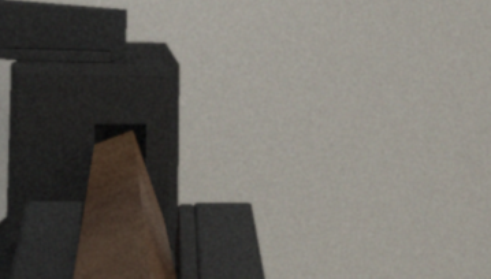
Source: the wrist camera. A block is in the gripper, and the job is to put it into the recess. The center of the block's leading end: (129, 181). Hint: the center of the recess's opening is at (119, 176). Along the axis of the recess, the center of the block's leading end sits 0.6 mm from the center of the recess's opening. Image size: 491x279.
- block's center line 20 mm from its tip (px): (131, 209)
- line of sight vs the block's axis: 14 degrees
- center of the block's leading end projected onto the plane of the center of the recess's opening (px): (129, 180)
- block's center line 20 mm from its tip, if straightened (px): (127, 209)

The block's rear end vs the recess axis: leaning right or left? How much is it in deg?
right, 2 degrees

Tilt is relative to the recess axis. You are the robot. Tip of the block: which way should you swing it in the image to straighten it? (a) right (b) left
a

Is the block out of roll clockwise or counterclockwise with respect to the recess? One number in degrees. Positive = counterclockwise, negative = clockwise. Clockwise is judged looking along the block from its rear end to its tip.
+20

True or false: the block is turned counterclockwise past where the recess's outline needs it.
True

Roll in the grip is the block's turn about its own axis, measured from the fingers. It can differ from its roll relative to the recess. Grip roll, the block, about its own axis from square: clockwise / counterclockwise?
counterclockwise

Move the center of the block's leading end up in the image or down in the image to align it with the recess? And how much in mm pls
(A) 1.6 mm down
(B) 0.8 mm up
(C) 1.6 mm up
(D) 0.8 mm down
B

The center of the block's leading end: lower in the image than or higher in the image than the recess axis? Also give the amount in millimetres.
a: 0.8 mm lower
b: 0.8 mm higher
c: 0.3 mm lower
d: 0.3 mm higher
a
